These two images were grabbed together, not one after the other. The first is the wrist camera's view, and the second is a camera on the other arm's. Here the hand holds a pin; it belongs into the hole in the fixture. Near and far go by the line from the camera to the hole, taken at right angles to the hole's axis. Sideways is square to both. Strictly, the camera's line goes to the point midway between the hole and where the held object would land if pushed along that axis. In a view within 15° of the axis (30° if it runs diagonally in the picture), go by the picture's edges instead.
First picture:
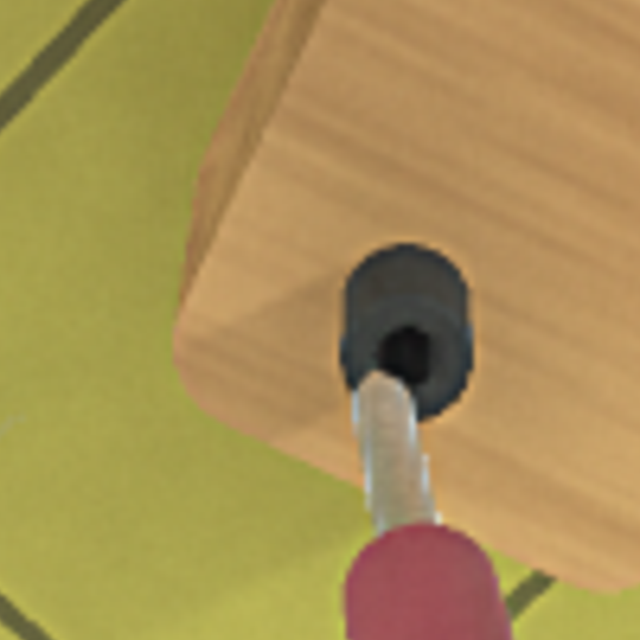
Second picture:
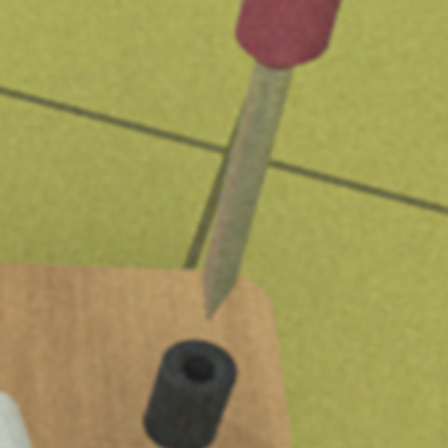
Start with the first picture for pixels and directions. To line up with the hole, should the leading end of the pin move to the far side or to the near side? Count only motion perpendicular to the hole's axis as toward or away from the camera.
Far side
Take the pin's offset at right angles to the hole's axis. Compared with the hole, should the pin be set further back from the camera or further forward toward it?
Further back
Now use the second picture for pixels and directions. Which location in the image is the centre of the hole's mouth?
[200, 365]
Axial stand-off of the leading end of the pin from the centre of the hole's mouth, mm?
9.5 mm
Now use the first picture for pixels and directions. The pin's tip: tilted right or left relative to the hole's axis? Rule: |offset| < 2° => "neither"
Left
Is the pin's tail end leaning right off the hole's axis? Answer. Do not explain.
Yes
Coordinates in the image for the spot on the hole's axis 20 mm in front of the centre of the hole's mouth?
[408, 493]
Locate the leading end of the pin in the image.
[375, 374]
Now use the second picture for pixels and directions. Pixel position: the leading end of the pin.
[208, 318]
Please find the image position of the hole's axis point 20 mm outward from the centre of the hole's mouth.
[251, 214]
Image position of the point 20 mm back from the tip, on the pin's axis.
[254, 142]
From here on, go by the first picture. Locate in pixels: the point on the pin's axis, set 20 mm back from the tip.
[403, 514]
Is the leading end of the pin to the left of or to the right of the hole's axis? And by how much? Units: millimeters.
1.7 mm left
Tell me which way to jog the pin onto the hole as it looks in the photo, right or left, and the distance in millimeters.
Right, 1.7 millimeters
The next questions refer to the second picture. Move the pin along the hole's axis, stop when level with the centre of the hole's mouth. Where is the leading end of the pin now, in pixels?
[186, 385]
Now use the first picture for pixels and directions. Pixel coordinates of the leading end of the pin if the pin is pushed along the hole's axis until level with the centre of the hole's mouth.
[375, 315]
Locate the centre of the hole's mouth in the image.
[406, 361]
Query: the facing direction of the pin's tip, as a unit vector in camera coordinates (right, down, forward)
[-0.09, -0.55, 0.83]
